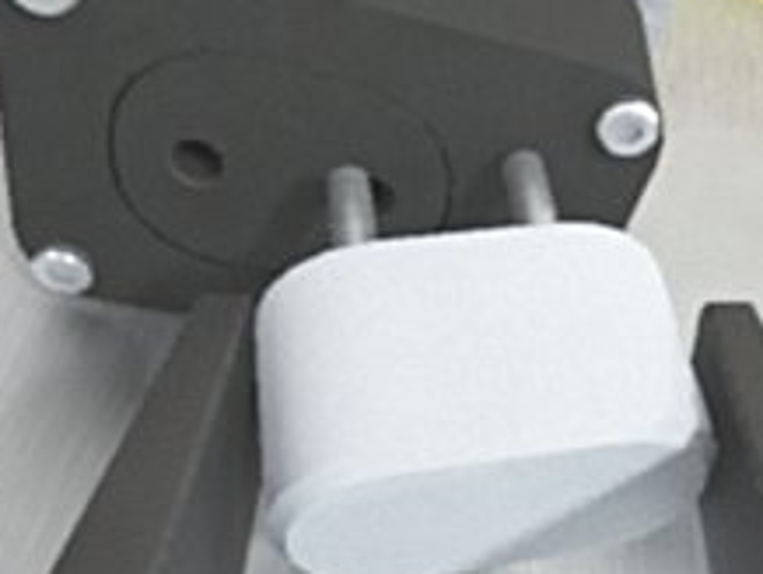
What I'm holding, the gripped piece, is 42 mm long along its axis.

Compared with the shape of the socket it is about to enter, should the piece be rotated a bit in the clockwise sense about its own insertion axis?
Yes

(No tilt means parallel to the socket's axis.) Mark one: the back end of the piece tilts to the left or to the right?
right

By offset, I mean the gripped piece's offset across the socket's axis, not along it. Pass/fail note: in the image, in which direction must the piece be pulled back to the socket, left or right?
Left

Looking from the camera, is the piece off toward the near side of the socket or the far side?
Near side

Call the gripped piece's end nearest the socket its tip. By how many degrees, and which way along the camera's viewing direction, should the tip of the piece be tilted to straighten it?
4° away from the camera

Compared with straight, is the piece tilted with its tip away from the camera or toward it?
It's tilted with its tip toward the camera.
